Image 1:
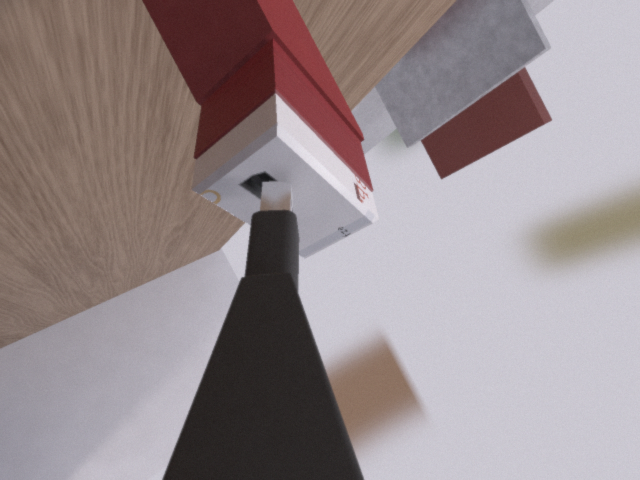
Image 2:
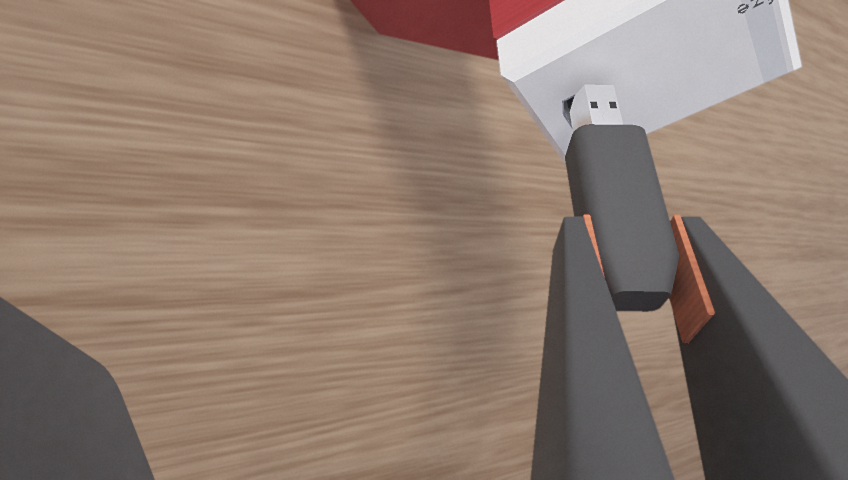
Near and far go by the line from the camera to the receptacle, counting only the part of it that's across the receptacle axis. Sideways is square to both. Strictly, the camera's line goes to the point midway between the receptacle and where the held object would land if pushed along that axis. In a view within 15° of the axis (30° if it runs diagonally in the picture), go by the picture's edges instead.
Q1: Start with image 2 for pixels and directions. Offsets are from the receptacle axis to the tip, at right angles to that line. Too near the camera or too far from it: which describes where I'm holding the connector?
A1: Too near the camera.
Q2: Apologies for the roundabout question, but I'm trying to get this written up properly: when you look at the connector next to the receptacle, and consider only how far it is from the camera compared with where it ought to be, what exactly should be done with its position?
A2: Move it farther from the camera
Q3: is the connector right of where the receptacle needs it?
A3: yes
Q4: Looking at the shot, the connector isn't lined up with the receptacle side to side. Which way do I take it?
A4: Left
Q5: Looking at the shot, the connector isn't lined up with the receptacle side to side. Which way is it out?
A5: Right
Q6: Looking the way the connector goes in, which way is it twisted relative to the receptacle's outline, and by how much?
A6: Clockwise, 35.7°
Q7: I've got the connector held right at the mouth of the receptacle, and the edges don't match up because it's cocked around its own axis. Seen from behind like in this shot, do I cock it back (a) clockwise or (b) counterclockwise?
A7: b
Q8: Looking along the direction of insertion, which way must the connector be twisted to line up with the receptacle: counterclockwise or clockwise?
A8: counterclockwise
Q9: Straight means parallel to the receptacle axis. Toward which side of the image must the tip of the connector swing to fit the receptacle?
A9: Left
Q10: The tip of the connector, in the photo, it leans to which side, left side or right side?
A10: right
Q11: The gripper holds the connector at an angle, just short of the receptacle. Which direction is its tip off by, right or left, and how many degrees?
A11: Right, 2.3 degrees
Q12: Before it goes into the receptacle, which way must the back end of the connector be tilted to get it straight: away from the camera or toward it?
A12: The back end must be tilted 4.1° toward the camera.
